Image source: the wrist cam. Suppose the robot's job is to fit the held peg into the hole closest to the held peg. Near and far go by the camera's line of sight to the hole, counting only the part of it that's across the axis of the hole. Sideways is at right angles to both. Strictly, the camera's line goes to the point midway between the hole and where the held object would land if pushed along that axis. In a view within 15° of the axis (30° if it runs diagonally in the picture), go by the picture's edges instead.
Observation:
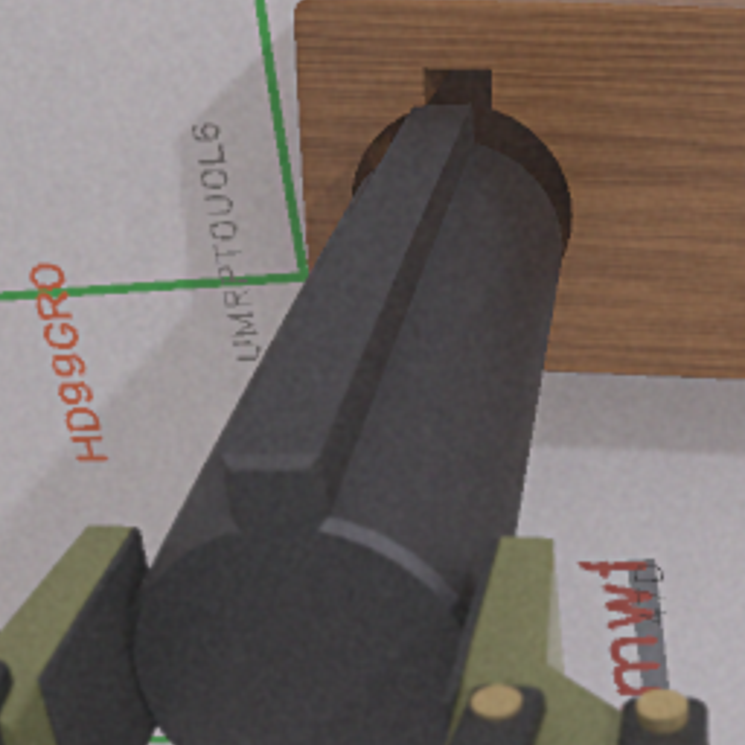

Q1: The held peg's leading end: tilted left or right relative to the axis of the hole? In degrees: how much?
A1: Left, 2°
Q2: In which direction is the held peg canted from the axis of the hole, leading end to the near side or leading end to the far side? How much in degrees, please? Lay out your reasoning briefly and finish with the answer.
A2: Leading end at (452, 244)
50 mm back along its center line: (413, 353)
If it were straight, that would be at (395, 359)
The difference has a component of 13.2 px to the near side
At about 5.57 px/mm, that's 13.2 / 5.57 = 2.4 mm
Its rear end leans asin(2.4 / 50) = 3° that way, so its leading end points to the far side
Answer: Far side, 3°
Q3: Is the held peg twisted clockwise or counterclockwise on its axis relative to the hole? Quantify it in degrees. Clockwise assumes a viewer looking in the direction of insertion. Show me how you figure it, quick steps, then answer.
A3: Across its leading end, its midline runs from (352, 247) to (555, 242)
Matched to the hole, that would run from (351, 243) to (555, 246)
So it's rolled about 2° counterclockwise
Answer: Counterclockwise, 2°
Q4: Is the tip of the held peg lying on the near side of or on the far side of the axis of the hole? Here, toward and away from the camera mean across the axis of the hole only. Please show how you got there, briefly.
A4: Leading end at (452, 244), hole at (460, 211)
Gap along the axis ≈ 10.9 mm
Pushed straight in, it lands at (463, 224)
Its miss has a component of 10.3 px to the far side
Scale that way ≈ 4.79 px/mm
Offset = 10.3 / 4.79 = 2.2 mm
Answer: Far side
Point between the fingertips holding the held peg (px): (323, 618)
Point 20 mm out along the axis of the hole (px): (440, 249)
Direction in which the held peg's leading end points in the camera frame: [-0.06, -0.39, 0.92]
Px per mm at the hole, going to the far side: 4.8
